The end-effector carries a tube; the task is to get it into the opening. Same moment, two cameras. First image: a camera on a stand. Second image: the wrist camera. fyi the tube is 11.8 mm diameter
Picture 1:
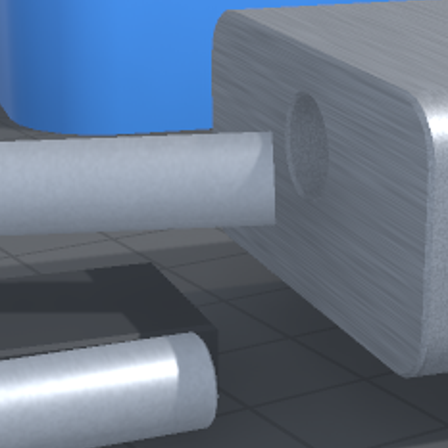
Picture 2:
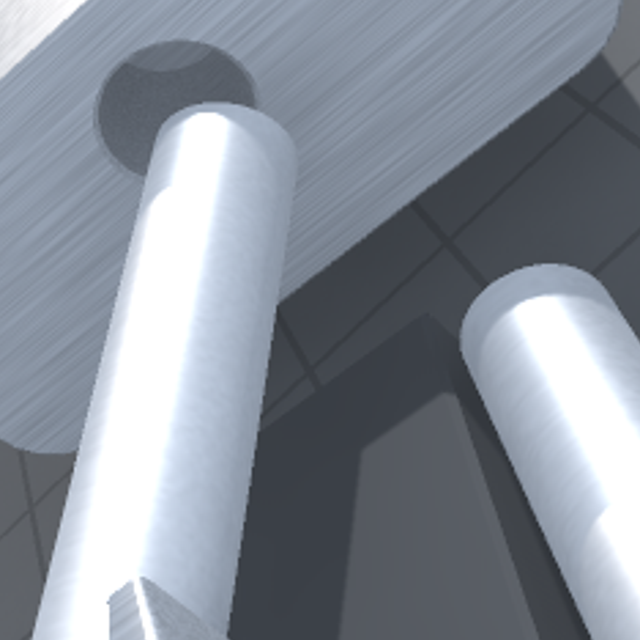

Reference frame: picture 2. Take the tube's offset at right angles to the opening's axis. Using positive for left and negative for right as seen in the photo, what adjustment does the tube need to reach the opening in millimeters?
+3.5 mm
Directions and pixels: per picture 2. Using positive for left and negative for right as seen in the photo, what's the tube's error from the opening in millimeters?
-3.5 mm
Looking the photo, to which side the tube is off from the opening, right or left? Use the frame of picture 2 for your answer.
Right
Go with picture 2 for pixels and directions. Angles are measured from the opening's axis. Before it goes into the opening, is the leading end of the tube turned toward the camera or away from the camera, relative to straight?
toward
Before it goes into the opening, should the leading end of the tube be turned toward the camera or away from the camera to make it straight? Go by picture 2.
away
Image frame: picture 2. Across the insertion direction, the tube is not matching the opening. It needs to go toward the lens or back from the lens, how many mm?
Toward the lens, 1.4 mm.
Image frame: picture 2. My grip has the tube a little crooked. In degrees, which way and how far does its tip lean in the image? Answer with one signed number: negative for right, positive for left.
-15°
